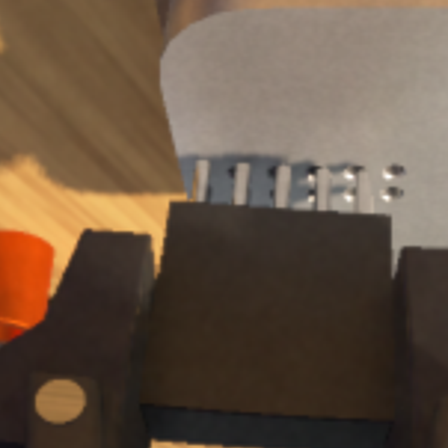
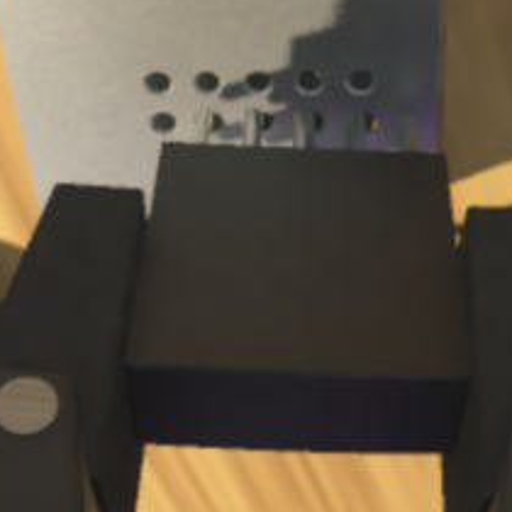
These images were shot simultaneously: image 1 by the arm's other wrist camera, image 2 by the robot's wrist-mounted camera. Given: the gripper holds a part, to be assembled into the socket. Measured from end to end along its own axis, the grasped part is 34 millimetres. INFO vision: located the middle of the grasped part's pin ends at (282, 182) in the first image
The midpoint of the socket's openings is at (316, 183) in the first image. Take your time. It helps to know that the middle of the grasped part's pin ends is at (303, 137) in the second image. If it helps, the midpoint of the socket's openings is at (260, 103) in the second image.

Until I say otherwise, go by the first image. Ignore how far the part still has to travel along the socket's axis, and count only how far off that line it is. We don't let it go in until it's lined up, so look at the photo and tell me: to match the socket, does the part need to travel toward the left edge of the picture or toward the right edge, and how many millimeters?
Toward the right edge, 4.4 mm

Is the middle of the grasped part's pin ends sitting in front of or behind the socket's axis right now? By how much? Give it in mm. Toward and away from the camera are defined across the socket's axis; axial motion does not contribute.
In front, 2.7 mm

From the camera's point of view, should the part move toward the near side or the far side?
Toward the far side.

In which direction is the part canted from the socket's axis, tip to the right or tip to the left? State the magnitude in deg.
Right, 2 deg

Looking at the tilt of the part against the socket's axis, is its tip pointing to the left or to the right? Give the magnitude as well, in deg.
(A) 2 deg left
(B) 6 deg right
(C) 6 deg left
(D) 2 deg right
D
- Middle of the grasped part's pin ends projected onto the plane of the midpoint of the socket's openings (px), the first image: (283, 171)
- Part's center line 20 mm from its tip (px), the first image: (273, 319)

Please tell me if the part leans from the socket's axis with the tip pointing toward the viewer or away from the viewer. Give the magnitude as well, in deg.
Away, 2 deg

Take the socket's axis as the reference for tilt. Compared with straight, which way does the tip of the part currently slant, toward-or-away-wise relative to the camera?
Away from the camera
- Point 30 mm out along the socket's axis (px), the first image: (315, 397)
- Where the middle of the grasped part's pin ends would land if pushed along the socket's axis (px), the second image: (304, 126)
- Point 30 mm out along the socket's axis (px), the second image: (231, 324)
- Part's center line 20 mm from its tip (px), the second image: (299, 283)

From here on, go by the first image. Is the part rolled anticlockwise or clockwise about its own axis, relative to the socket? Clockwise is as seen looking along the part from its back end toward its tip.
Clockwise

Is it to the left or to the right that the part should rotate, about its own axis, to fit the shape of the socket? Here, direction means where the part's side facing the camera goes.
Left
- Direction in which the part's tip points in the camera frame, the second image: [-0.02, -0.57, 0.82]
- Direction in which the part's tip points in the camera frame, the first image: [0.04, -0.74, 0.67]

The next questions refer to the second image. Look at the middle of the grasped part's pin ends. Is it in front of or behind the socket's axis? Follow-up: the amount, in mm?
Behind, 2.3 mm

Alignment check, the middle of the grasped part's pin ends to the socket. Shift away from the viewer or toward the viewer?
Toward
